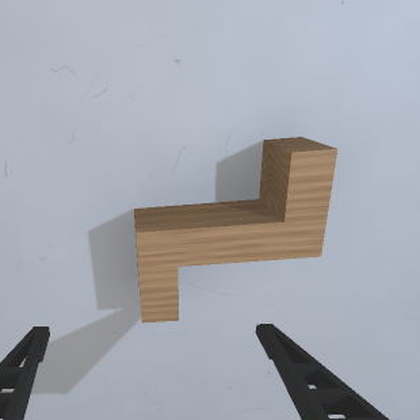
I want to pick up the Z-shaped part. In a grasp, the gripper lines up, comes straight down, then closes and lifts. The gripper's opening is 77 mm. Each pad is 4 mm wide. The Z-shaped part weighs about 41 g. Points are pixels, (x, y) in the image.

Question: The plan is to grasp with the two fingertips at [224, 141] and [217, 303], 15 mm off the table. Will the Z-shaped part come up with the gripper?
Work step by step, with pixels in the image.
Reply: Way in: clear.
The fingers overlap it by 16 mm from their tips.
Width at the pads: 16 mm
Once gripped, the pads press on it head-on.
Weight: about 41 g
Center of mass: [220, 231], 1 mm horizontally from the middle of where it's gripped
The pads can hold that.
Answer: Yes
